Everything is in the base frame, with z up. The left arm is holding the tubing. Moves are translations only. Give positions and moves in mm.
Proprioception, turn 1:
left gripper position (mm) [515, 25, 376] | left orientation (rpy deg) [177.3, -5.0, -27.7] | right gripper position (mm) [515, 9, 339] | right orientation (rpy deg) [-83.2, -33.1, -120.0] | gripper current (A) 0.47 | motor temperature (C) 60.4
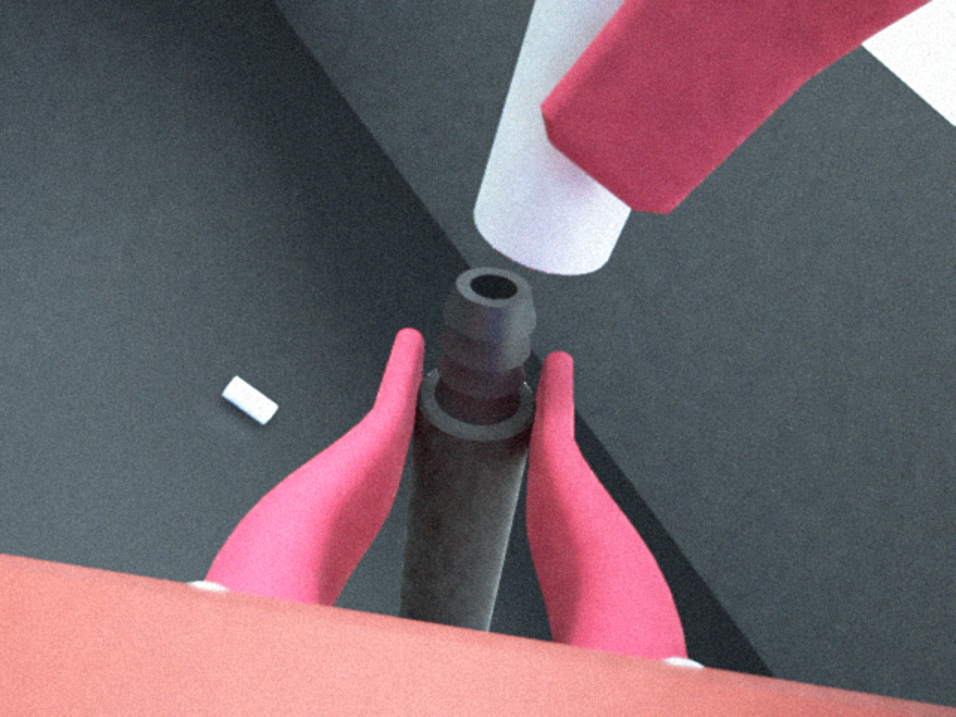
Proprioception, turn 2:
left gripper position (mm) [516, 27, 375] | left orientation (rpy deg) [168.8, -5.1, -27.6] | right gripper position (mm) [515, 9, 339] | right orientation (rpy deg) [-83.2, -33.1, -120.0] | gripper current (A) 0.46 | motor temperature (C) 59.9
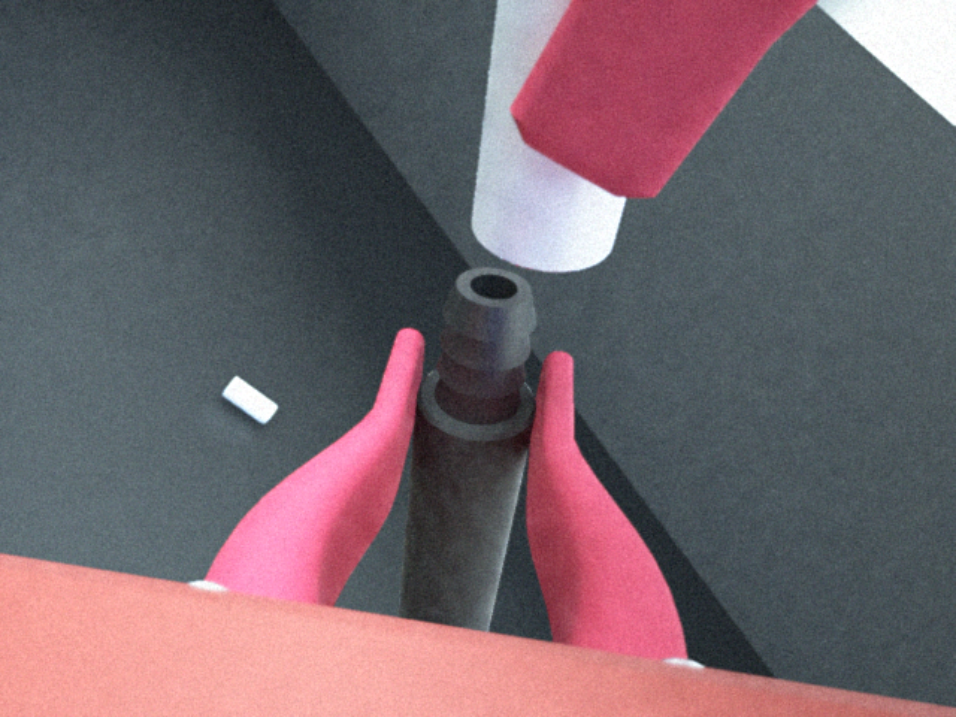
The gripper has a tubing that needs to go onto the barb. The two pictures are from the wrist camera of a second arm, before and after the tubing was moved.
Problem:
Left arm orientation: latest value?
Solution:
[168.8, -5.1, -27.6]
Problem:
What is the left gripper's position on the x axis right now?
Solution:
516
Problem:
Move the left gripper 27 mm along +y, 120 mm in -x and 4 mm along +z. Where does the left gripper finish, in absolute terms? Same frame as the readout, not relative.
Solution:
[396, 54, 379]
